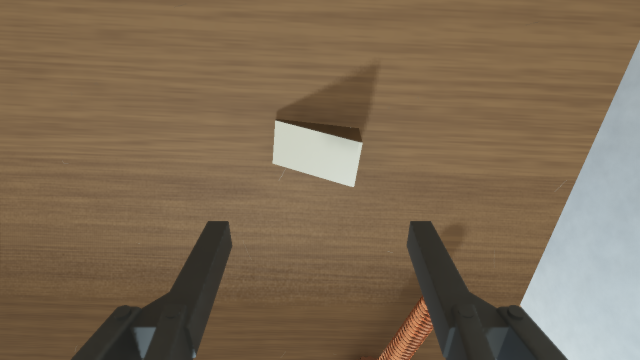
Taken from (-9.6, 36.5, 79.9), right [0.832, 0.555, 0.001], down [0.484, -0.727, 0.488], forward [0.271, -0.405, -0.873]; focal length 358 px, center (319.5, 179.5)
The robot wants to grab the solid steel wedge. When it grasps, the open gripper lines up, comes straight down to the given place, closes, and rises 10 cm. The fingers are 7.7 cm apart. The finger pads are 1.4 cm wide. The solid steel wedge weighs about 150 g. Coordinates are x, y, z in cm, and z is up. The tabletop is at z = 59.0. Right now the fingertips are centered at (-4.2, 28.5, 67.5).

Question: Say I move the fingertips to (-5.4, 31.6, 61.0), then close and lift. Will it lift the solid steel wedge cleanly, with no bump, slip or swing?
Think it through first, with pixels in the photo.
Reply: Open fingertips: (262, 113) and (403, 113)
Their height above the table: 2.0 cm
Way in: clear.
Between the pads: nothing. They close 0.8 cm to the side of it.
Answer: No.
